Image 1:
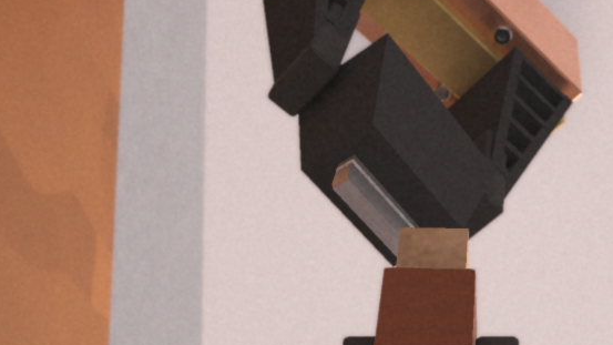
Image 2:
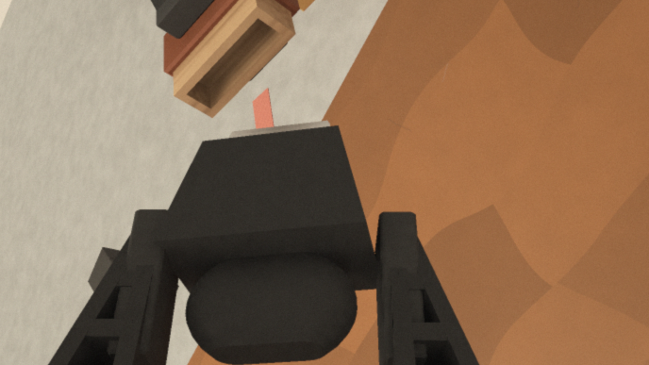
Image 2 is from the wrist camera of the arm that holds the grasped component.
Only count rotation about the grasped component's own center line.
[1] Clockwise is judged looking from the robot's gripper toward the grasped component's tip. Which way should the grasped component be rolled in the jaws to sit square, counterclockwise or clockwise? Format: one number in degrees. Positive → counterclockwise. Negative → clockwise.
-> -11
